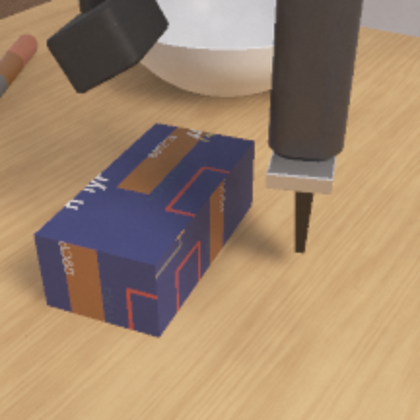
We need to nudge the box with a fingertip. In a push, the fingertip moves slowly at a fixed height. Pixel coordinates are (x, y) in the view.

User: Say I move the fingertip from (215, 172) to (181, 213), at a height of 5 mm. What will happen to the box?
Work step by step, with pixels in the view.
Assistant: In the view, it goes mostly down.
The center of mass is at (157, 218). Projected to the push's height, it's at (158, 242).
The push's line passes through the center of mass.
Pushing down, through the center of mass, slides it with almost no turn.
Answer: It slides along with almost no turn.
